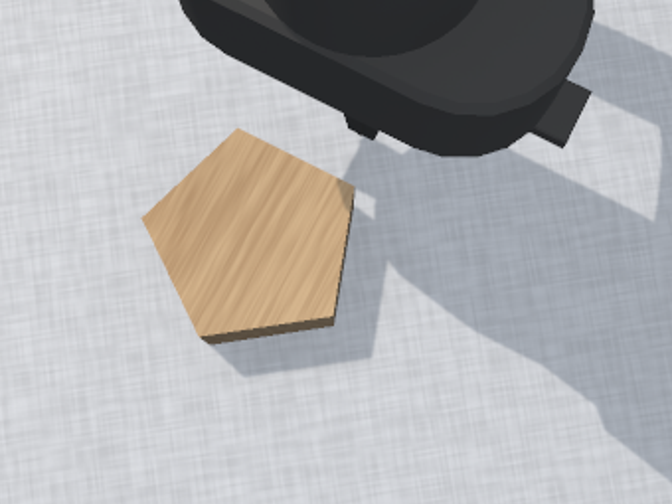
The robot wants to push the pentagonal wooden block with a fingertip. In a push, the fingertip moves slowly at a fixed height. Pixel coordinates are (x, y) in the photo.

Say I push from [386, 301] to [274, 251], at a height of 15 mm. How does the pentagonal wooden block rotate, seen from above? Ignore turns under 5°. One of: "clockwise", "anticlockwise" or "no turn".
no turn

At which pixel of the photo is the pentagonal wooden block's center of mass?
[256, 244]
